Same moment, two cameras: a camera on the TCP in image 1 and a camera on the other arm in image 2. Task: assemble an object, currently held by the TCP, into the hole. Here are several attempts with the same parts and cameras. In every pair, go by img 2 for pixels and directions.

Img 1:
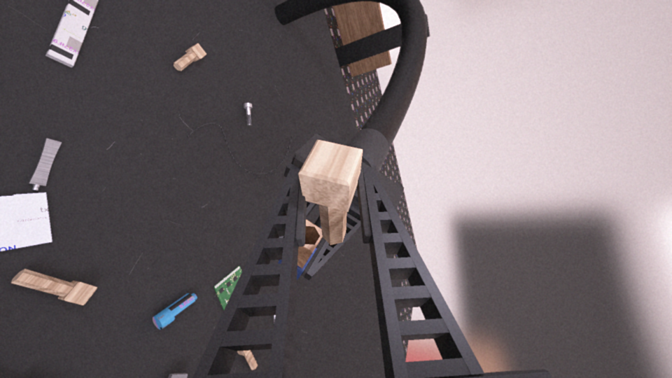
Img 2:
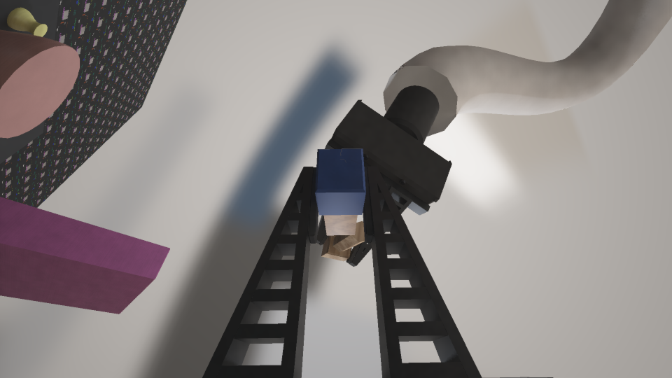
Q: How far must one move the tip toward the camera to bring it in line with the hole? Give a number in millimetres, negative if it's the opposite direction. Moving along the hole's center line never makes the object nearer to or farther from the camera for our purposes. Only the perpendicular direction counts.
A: 1.4
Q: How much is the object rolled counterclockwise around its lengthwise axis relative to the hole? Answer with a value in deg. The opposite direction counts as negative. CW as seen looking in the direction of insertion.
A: 9
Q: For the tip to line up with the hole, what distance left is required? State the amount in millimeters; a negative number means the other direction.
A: 10.8
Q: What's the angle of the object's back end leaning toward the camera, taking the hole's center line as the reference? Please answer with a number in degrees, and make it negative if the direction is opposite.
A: -6
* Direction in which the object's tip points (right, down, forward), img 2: [0.30, -0.39, -0.87]
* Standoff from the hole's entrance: 15.1 mm

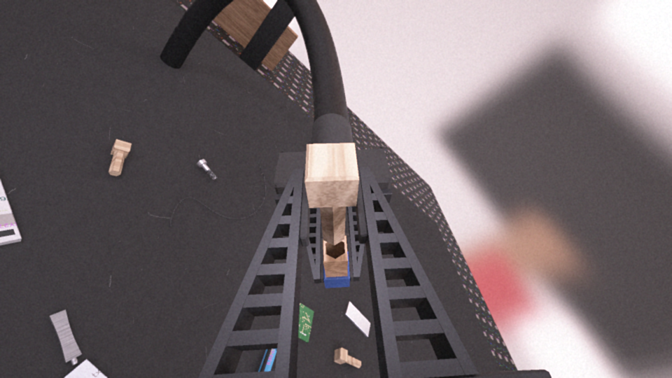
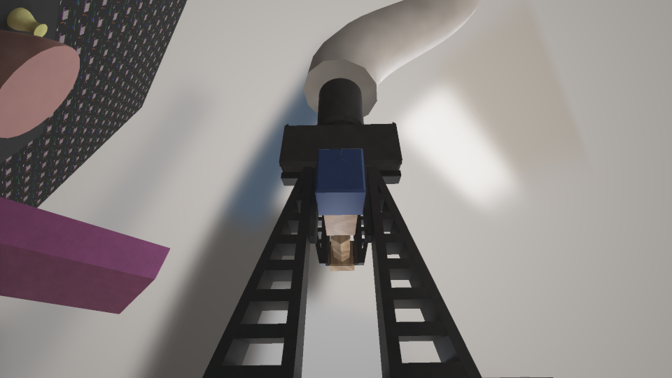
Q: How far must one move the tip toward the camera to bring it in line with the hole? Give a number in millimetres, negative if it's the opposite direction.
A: 0.0
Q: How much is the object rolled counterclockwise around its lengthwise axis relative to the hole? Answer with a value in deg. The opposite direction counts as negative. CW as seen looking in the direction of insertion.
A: 0
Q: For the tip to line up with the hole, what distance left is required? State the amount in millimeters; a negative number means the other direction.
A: -0.2
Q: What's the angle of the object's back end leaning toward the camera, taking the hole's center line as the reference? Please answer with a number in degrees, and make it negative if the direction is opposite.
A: 0
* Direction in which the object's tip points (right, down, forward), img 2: [-0.01, -0.53, -0.85]
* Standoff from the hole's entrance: 17.1 mm

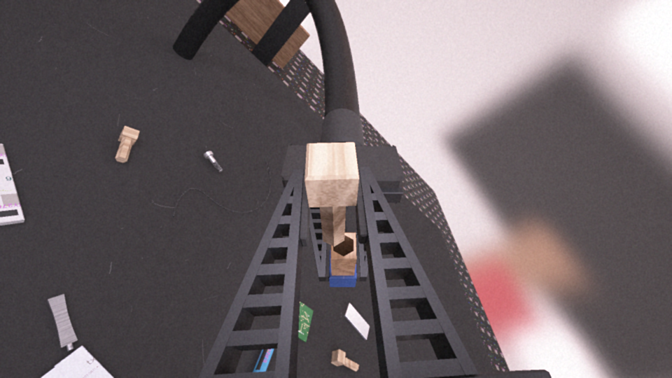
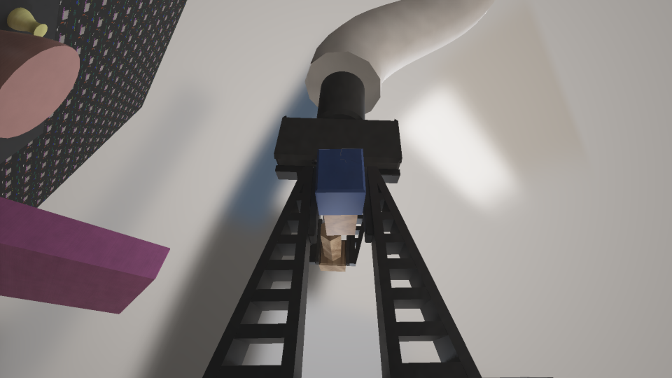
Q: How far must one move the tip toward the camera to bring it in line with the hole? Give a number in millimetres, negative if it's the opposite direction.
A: -0.7
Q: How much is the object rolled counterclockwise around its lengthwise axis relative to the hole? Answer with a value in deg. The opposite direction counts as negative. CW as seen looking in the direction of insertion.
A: 3
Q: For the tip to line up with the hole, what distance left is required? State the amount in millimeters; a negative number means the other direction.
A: -5.2
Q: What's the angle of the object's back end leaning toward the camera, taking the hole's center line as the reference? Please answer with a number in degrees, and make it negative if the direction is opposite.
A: 1
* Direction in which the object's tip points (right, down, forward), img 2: [0.01, -0.54, -0.84]
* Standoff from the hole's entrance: 9.4 mm
